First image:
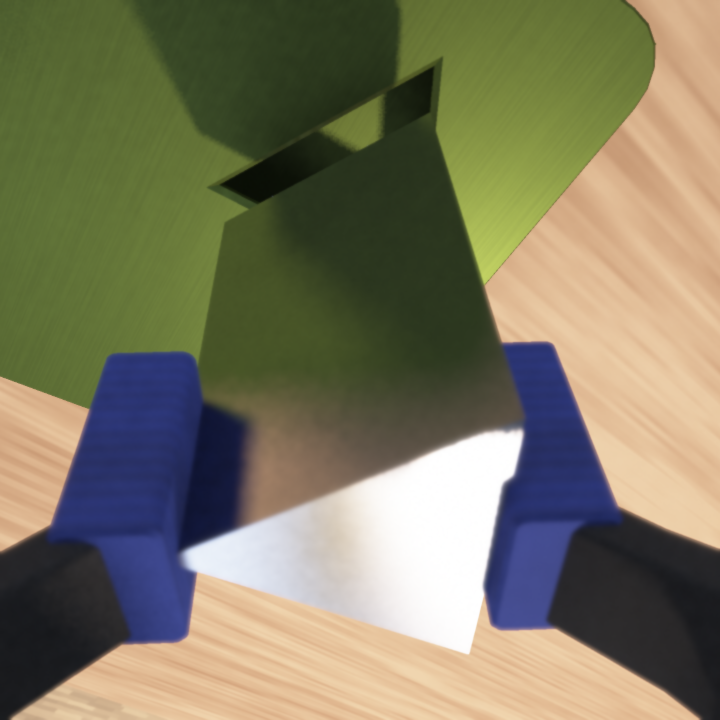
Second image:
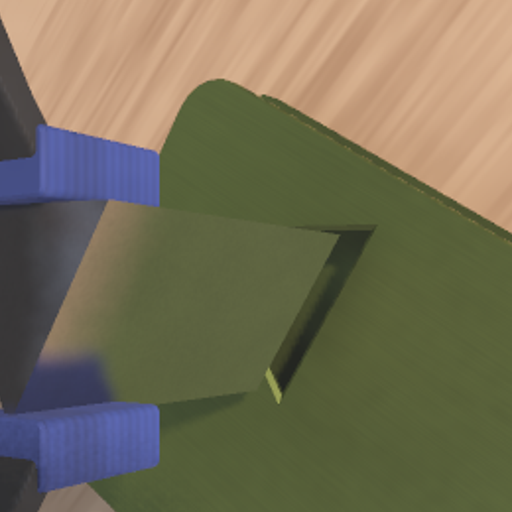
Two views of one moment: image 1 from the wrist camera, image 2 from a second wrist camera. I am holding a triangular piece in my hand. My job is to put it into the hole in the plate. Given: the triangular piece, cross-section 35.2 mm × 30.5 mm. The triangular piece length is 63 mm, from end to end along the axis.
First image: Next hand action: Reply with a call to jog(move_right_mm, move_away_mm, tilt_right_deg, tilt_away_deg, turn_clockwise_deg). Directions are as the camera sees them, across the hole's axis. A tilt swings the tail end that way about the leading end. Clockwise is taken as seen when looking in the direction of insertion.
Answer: jog(0.6, -0.8, 0, 0, 0)
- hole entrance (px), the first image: (355, 188)
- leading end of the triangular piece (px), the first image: (355, 222)
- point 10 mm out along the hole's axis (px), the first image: (358, 217)
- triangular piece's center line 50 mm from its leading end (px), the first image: (374, 457)
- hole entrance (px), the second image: (282, 286)
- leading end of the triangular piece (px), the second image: (259, 287)
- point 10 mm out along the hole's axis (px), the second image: (255, 285)
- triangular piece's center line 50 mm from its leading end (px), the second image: (77, 280)
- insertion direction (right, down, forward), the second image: [0.55, 0.00, 0.84]
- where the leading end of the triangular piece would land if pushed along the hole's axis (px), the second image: (285, 288)
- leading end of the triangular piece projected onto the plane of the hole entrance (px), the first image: (352, 193)

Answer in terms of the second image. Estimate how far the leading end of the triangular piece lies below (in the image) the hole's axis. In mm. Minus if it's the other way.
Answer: 0

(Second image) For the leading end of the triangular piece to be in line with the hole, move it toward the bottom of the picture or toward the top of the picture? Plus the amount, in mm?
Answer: 0 mm

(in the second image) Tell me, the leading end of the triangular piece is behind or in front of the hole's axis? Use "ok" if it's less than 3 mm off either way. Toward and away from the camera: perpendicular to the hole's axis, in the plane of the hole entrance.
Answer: ok

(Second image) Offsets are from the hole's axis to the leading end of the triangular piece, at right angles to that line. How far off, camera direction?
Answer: 1 mm too close to the camera.
